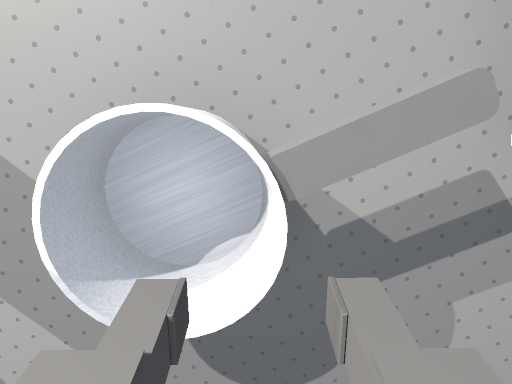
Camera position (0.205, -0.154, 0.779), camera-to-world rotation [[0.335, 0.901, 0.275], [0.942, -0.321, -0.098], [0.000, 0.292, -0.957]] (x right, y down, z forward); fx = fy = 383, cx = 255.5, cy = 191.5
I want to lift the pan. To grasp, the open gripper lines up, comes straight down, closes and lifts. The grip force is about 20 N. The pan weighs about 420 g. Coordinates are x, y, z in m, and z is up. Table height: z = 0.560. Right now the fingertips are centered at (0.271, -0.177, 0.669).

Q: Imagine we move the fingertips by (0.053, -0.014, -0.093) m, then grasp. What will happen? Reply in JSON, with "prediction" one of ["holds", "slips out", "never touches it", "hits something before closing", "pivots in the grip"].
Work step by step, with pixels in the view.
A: Open fingertips: (227, 293) and (302, 292)
Their height above the table: 0.017 m
Way in: a finger hits the pan at (218, 327).
Answer: {"prediction": "hits something before closing"}
